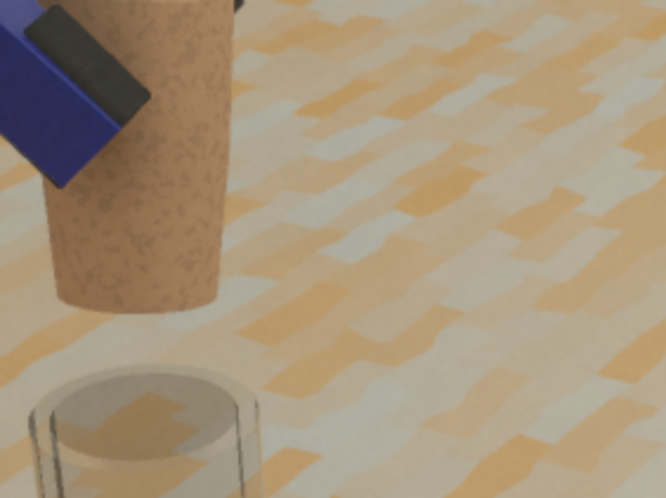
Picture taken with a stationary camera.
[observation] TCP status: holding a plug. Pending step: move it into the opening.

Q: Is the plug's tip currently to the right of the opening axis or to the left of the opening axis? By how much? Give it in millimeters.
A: 0.7 mm right

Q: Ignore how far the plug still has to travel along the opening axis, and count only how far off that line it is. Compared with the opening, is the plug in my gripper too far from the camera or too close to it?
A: It's too far from the camera.

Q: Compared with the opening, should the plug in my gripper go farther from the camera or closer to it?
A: It should go closer to the camera.

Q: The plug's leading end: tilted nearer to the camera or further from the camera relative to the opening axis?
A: Nearer

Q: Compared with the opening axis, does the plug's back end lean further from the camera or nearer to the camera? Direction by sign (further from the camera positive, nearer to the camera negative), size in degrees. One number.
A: +11

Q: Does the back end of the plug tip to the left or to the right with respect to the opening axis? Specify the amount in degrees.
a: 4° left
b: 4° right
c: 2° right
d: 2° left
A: b
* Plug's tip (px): [137, 294]
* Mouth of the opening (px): [144, 415]
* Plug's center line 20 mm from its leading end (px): [134, 154]
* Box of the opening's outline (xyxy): [49, 373, 238, 460]
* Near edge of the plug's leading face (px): [141, 314]
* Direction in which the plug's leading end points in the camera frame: [-0.06, 0.94, 0.34]
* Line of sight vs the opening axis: 62°
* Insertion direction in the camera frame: [-0.04, 0.85, 0.52]
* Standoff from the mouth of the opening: 15.9 mm
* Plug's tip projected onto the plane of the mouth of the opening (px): [147, 393]
